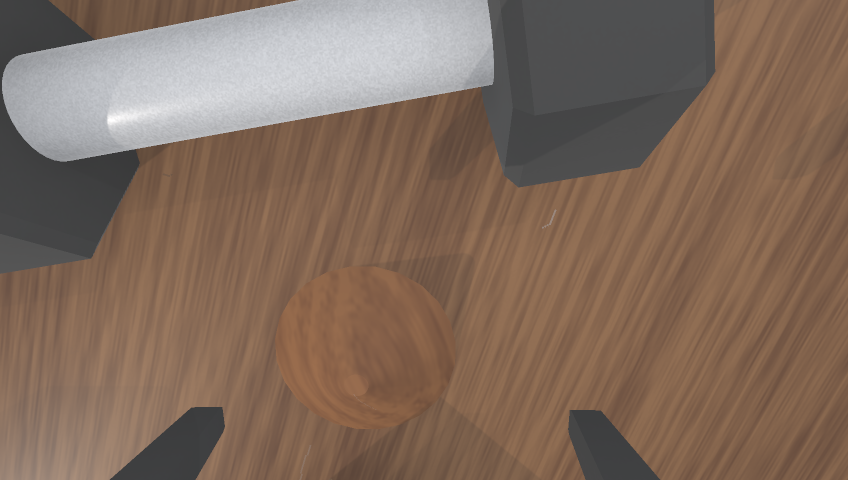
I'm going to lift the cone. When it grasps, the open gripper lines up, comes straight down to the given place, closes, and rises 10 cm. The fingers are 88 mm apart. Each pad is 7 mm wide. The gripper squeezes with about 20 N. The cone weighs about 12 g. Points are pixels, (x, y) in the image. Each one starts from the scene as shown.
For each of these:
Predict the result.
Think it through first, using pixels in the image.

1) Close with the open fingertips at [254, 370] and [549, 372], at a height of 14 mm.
Way in: clear.
The fingers overlap it by 6 mm from their tips.
They meet a corner or a slope.
That's too steep for friction to hold.
Answer: It slips out of the fingers as they lift.

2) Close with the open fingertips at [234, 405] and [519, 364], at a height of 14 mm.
Way in: clear.
The fingers overlap it by 6 mm from their tips.
They meet a corner or a slope.
That's too steep for friction to hold.
Answer: It slips out of the fingers as they lift.
